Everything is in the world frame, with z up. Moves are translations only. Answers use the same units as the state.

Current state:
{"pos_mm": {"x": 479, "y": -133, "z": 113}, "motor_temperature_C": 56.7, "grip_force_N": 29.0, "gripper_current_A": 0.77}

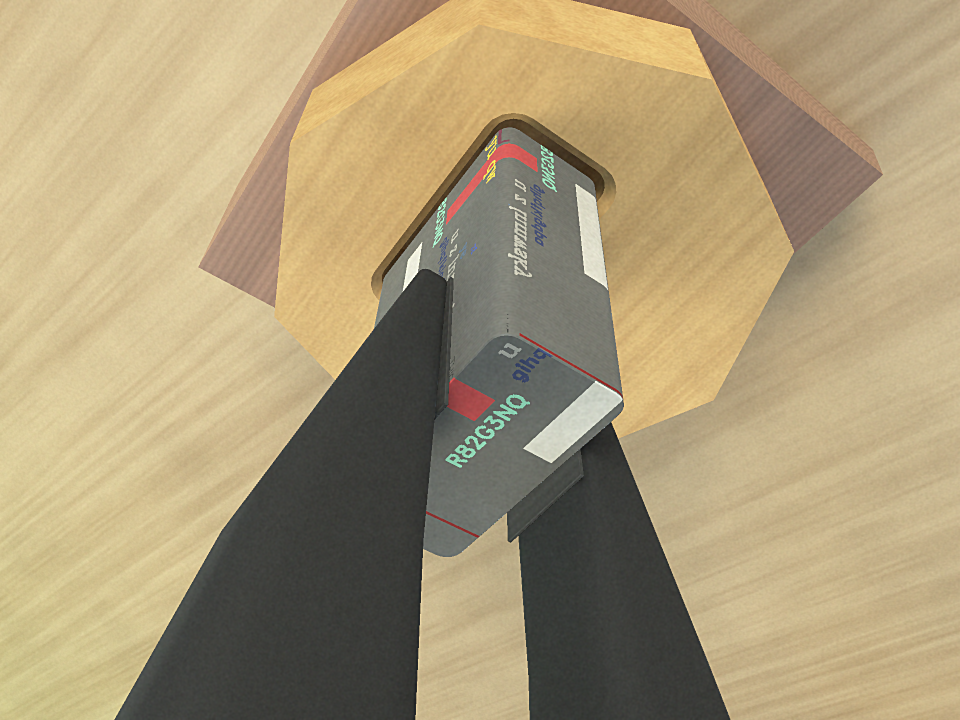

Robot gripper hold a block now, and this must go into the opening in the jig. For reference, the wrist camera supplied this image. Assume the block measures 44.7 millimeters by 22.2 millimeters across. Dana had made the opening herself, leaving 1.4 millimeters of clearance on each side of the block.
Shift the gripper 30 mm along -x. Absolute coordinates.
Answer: {"x": 449, "y": -133, "z": 113}
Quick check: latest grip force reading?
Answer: 29.0 N
